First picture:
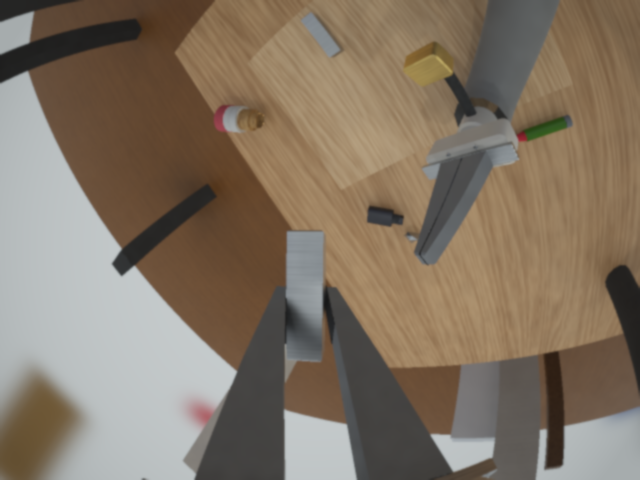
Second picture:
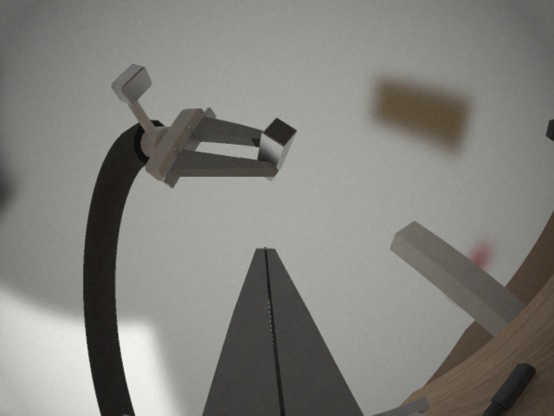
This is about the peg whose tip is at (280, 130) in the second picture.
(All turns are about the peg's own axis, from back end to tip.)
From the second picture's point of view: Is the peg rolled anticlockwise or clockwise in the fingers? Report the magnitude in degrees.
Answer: 12° clockwise
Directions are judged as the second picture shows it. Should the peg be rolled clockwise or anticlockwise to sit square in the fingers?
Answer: anticlockwise
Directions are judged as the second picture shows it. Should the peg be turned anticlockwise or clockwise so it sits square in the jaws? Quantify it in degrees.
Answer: 12° anticlockwise
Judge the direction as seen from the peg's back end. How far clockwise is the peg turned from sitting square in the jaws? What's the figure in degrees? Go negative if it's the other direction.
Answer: -12
